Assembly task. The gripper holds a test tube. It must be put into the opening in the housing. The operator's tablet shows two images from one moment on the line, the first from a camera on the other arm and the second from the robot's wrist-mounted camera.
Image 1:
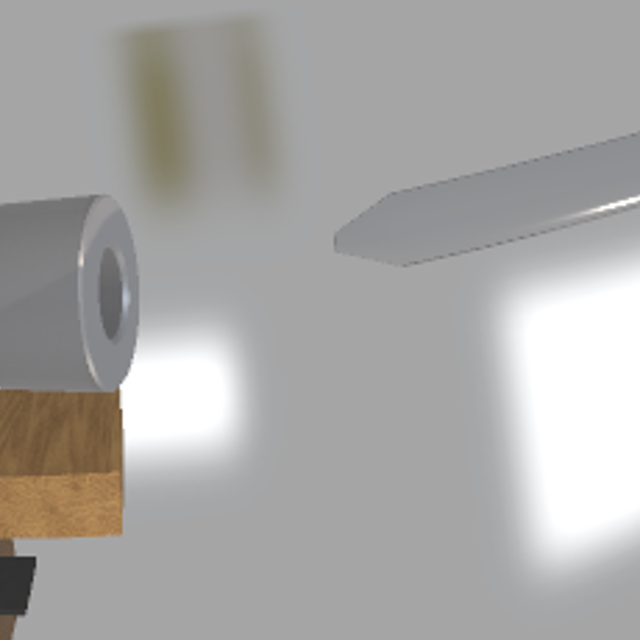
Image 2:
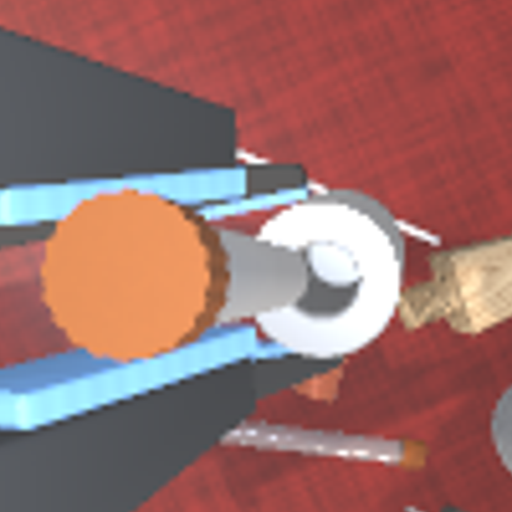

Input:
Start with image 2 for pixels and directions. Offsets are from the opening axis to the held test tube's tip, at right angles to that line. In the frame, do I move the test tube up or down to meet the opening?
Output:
down
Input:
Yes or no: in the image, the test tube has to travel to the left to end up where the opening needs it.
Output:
No
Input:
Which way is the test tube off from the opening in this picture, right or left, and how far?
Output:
Left, 3.2 mm
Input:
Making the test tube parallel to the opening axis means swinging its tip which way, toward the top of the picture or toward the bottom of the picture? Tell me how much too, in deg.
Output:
up, 7°
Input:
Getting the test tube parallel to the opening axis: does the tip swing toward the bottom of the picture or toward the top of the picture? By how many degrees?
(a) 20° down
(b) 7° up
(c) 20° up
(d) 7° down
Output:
b
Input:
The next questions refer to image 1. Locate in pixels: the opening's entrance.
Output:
(114, 293)
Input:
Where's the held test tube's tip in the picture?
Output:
(335, 243)
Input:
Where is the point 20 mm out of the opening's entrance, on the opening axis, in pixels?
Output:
(261, 285)
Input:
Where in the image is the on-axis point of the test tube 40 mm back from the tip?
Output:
(611, 177)
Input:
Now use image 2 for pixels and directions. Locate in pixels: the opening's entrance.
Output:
(321, 280)
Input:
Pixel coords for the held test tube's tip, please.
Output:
(282, 276)
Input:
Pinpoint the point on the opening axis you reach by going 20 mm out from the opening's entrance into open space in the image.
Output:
(310, 295)
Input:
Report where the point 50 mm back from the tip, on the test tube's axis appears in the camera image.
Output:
(233, 276)
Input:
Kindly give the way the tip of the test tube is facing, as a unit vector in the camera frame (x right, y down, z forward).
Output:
[0.10, 0.14, 0.99]
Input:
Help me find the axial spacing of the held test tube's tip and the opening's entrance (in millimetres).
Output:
29.8 mm
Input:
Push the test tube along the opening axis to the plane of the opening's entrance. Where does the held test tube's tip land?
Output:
(302, 256)
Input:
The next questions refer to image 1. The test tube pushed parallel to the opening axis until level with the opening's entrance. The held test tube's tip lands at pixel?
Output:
(107, 259)
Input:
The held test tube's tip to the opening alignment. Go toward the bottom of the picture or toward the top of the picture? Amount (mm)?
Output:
down, 4.5 mm
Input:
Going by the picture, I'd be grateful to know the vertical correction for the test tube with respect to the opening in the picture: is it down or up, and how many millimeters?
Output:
Down, 4.5 mm
